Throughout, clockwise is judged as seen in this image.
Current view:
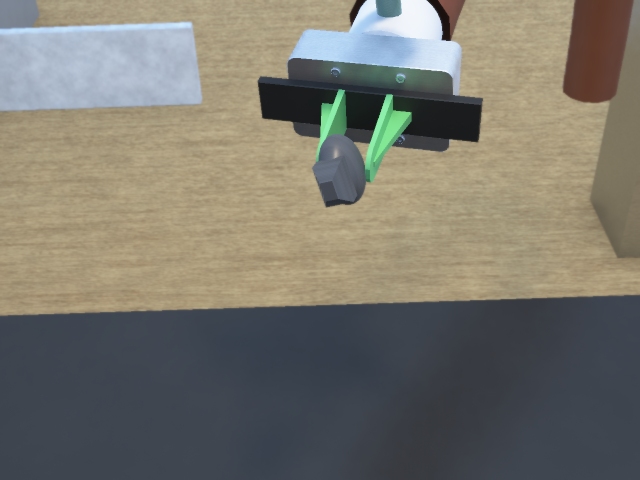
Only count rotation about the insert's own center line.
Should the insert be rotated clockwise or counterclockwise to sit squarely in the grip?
clockwise
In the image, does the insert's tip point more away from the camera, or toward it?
toward
